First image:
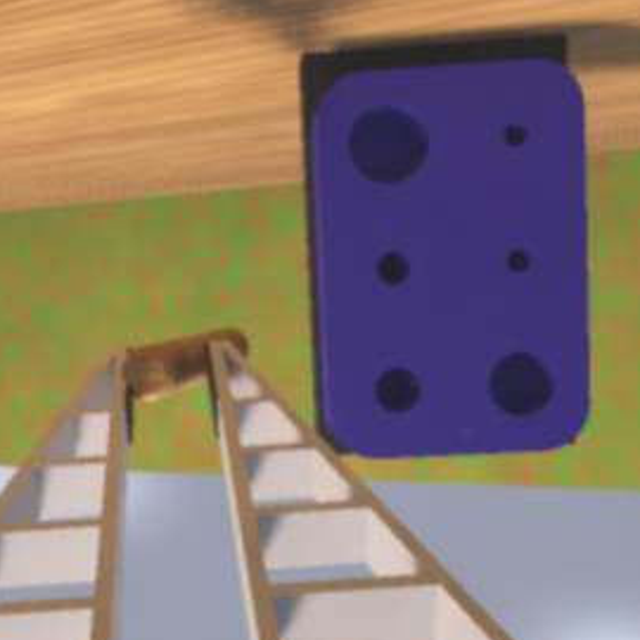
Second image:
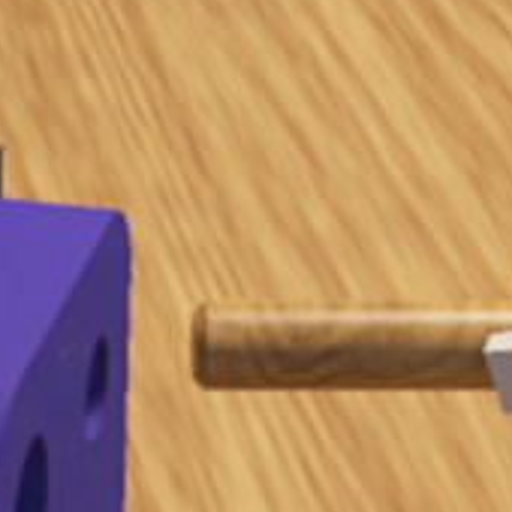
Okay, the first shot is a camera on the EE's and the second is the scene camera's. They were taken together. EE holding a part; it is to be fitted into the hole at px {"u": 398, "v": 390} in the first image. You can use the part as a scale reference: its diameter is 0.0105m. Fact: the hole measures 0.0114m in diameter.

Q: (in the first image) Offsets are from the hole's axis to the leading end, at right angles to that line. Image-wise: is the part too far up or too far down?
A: Too far up

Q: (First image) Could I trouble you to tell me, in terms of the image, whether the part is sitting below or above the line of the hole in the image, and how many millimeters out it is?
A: Above, 10.6 mm

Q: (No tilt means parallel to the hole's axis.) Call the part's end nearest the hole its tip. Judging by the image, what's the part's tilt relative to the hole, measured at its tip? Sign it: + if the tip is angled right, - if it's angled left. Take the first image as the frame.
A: 15.8°

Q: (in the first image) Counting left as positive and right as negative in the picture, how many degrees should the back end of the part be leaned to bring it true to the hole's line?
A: -15.8°

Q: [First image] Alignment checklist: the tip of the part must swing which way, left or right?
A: left

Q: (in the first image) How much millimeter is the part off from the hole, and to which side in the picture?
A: 41.8 mm to the left

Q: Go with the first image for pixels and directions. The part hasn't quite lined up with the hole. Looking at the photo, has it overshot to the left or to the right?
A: It has overshot to the left.

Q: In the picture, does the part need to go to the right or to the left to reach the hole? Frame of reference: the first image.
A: It needs to go to the right.
